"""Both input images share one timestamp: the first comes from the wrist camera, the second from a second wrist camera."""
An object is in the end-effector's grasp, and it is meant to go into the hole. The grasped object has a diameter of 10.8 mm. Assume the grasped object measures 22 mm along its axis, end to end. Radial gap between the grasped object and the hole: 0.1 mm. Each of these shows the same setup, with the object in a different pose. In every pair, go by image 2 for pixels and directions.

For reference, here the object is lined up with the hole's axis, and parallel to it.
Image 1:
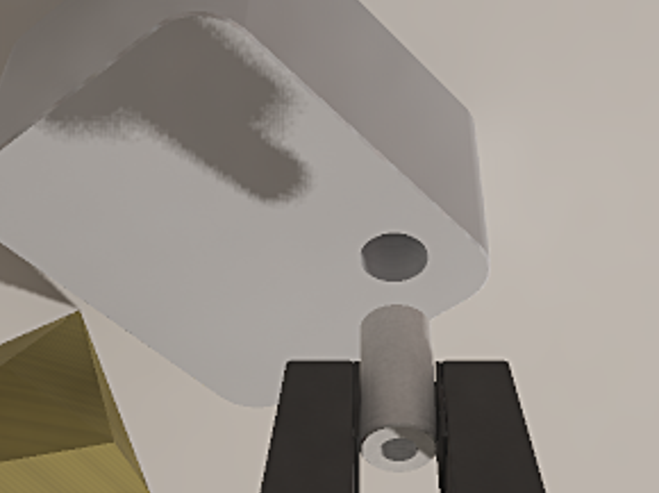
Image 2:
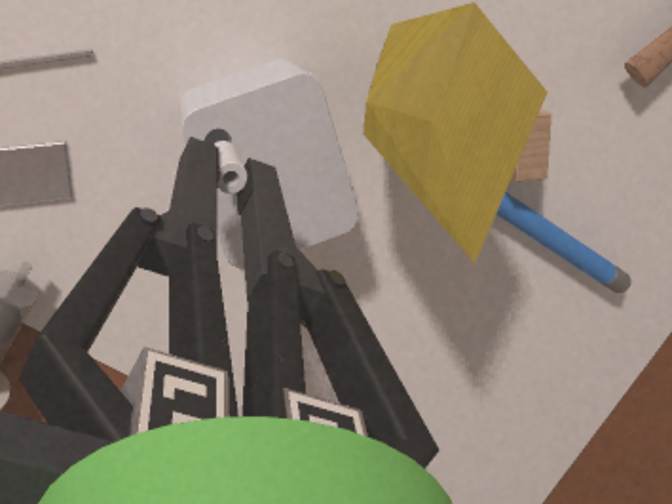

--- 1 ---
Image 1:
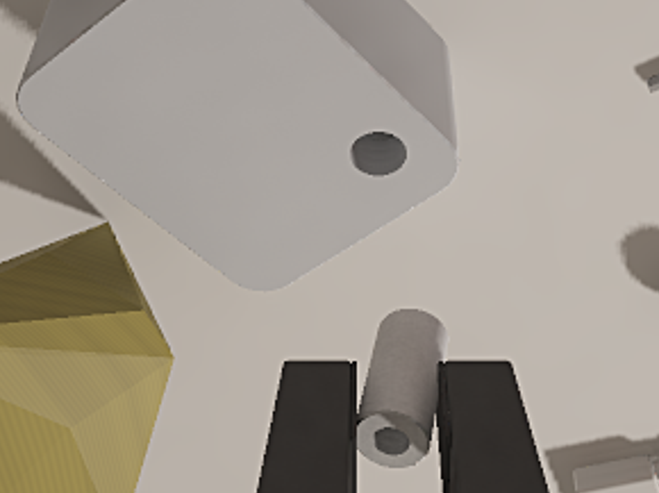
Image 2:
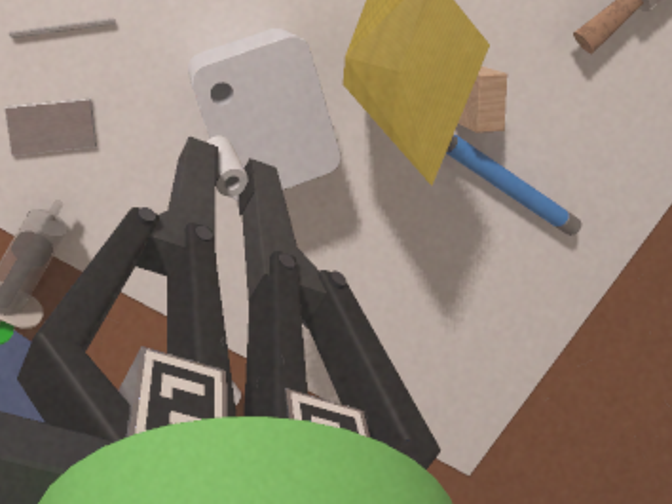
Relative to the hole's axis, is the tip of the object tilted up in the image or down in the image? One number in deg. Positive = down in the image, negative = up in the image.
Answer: -10.4
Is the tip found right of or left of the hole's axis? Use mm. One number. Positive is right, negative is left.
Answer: -8.2
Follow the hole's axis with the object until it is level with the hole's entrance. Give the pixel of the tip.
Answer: (204, 110)
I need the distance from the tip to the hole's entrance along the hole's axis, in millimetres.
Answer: 56.0
